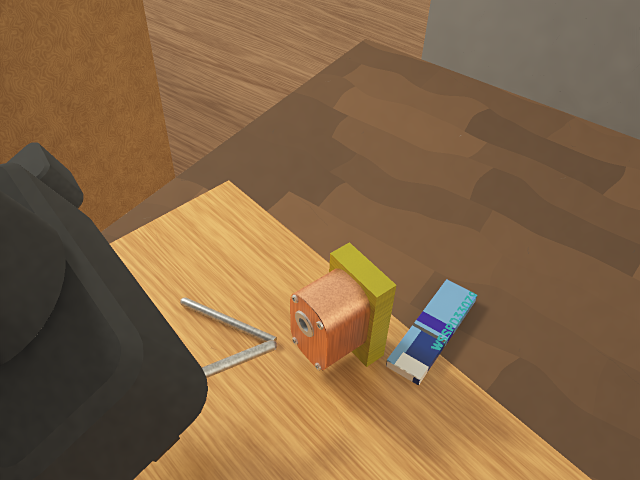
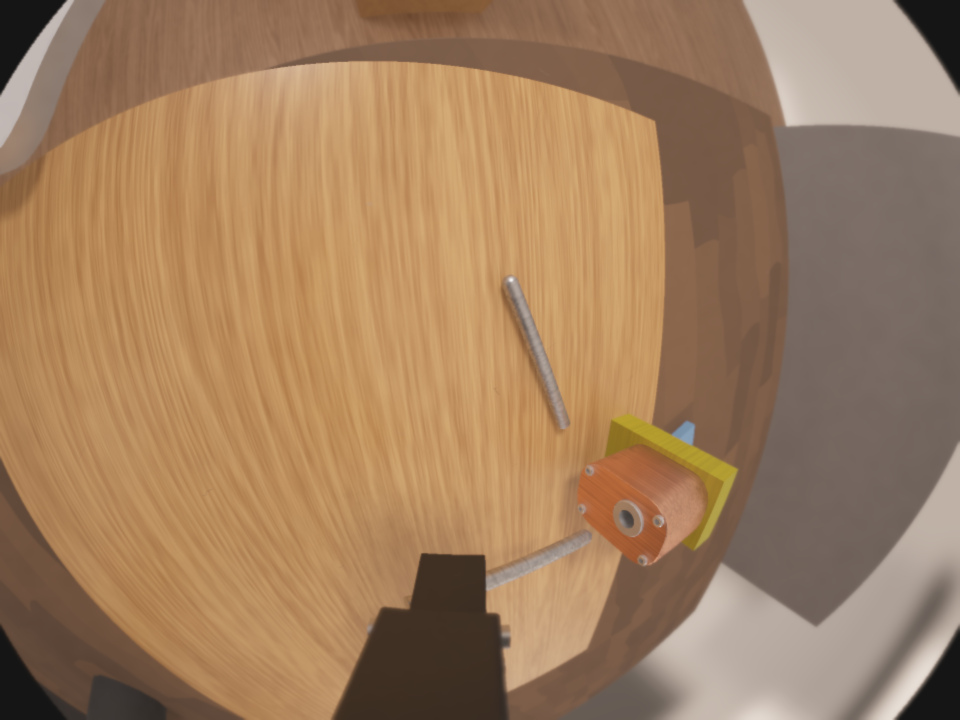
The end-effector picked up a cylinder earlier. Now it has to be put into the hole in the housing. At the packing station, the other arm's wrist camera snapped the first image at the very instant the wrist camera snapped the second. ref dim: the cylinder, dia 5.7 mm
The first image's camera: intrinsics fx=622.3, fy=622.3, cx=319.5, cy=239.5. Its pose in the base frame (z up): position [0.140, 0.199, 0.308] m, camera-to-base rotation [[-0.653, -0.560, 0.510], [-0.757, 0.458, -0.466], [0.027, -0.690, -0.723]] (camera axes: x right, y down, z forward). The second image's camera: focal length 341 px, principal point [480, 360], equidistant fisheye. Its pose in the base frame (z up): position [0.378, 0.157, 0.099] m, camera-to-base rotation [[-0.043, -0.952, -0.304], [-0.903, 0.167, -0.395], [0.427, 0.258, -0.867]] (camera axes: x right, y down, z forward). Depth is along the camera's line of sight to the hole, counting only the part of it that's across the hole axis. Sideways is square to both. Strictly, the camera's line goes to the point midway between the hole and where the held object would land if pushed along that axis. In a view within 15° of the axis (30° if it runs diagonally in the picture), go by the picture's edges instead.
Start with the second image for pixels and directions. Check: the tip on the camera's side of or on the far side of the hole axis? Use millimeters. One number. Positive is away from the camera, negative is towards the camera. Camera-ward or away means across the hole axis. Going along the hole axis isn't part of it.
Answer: 1.1
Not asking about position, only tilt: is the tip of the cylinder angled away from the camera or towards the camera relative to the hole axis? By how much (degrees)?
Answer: 9° away
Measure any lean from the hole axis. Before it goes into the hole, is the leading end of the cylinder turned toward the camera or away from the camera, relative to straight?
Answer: away
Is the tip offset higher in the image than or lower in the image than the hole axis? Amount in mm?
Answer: 1.7 mm higher
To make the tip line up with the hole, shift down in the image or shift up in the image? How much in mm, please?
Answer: 1.7 mm down
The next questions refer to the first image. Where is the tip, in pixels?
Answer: [276, 343]
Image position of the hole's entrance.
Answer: [303, 324]
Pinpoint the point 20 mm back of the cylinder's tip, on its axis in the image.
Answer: [240, 357]
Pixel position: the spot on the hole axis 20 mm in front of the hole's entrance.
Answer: [271, 344]
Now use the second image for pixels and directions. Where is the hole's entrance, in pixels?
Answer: [626, 519]
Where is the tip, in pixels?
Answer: [589, 534]
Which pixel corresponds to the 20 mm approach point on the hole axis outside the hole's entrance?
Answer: [586, 541]
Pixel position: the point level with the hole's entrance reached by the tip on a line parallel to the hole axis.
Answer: [622, 516]
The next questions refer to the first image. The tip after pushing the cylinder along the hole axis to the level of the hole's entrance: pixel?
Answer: [303, 327]
